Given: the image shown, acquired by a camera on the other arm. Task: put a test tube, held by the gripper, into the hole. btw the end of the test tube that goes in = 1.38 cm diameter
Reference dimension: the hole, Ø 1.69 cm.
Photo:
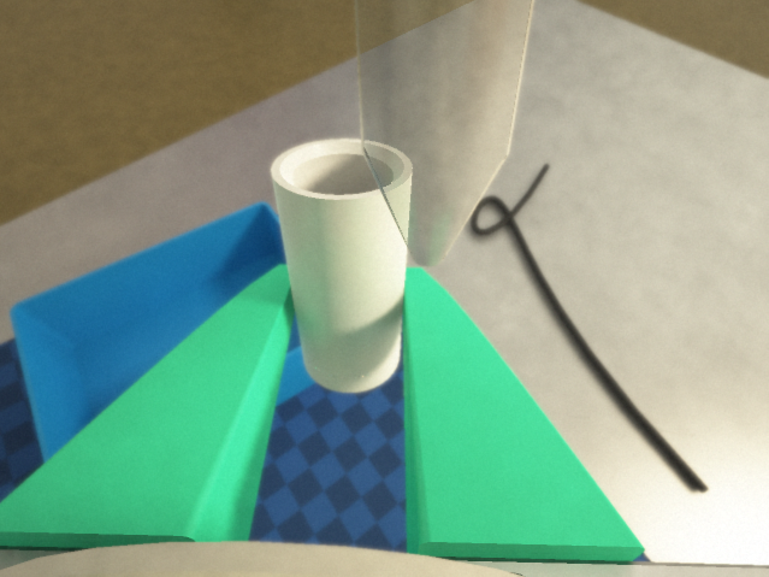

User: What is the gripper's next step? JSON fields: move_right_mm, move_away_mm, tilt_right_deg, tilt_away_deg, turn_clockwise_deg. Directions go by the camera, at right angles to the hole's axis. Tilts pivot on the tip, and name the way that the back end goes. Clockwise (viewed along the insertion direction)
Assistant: {"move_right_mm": -11.5, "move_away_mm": 26.4, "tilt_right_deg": 2, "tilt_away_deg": -5, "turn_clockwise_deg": 0}

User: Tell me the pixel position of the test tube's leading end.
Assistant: (427, 258)

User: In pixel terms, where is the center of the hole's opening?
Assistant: (342, 165)

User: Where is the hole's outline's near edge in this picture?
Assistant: (338, 189)

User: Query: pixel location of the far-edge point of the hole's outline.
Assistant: (345, 145)

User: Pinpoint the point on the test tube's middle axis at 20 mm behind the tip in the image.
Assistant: (439, 54)

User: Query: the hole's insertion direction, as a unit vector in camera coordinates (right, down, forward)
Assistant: [-0.02, 0.75, 0.66]

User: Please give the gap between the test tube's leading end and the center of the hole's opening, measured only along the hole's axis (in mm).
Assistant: 1 mm

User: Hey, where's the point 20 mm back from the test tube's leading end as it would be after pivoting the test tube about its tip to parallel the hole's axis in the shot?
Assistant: (450, 58)
